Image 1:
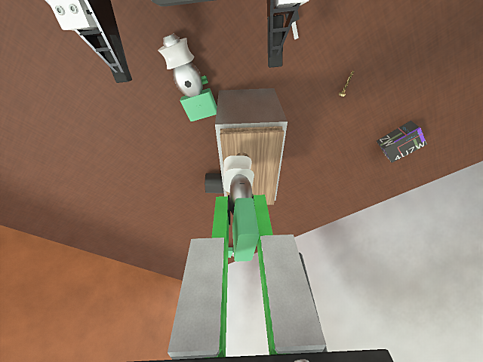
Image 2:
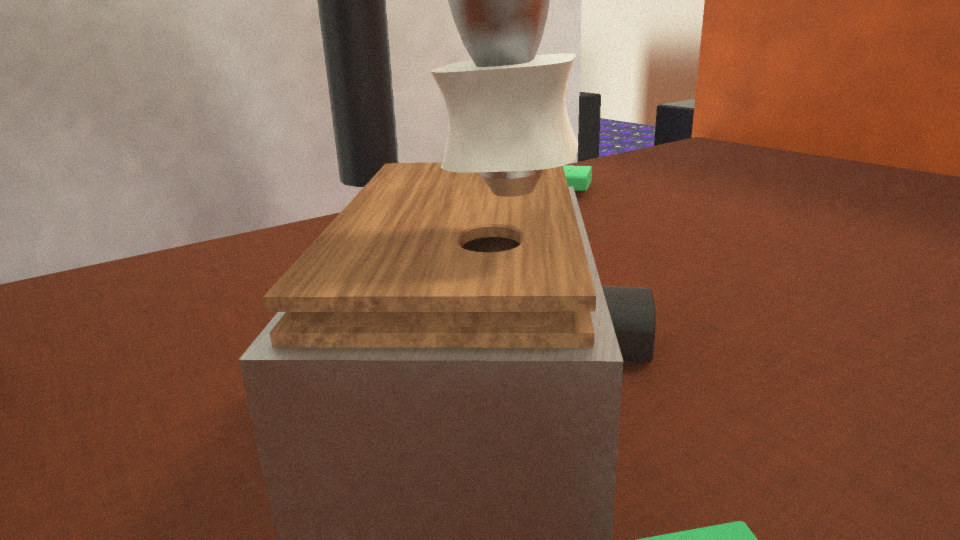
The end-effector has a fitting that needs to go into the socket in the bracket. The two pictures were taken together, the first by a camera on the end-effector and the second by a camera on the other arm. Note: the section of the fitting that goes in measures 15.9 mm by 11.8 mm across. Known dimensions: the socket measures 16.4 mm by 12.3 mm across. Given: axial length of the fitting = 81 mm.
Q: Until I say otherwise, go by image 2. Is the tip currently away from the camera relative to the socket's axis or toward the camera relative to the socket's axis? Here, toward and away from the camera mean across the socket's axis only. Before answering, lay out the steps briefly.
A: Image 2: tip at (514, 189), socket at (490, 237)
Image 1: tip at (236, 163), socket at (242, 159)
Let g be the gap along the axis, d the offset away from image 2's camera, and s the offset to the right in image 2
s ≈ 4.9 mm
In image 2 it looks 8.9 mm out along the axis: 0.94 g + 0.33 d - 0.01 s = 8.9
In image 1 it looks 2.9 mm out along the axis: 0.63 g + 0.78 d + 0.01 s = 2.9
Solving: g = 11.5 mm, d = -5.6 mm
Answer: toward

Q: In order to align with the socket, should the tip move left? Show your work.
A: Tip at (514, 189), socket at (490, 237)
Gap along the axis ≈ 11.5 mm
Pushed straight in, it lands at (515, 246)
Its miss has a component of 24.3 px right
Scale that way ≈ 5.0 px/mm
Offset = 24.3 / 5.0 = 4.9 mm
Answer: yes

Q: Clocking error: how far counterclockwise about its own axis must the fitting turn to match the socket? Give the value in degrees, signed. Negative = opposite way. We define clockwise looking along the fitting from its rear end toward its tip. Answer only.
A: 7

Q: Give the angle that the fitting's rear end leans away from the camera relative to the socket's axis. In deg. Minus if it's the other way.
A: 0

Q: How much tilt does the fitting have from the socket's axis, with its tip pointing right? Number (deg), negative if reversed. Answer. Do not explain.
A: 3

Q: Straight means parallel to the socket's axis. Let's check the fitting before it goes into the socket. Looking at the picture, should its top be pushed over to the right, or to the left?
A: Right

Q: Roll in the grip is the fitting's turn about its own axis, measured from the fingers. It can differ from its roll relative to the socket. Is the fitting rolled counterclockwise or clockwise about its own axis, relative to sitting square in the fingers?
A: clockwise
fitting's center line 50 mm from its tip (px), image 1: (241, 208)
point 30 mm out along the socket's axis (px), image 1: (243, 182)
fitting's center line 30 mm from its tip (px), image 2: (503, 18)
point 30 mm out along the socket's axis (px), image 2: (486, 85)
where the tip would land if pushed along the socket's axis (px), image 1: (236, 155)

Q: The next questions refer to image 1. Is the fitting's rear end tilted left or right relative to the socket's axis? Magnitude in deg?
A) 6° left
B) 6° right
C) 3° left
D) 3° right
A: D

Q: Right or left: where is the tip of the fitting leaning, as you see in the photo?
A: left
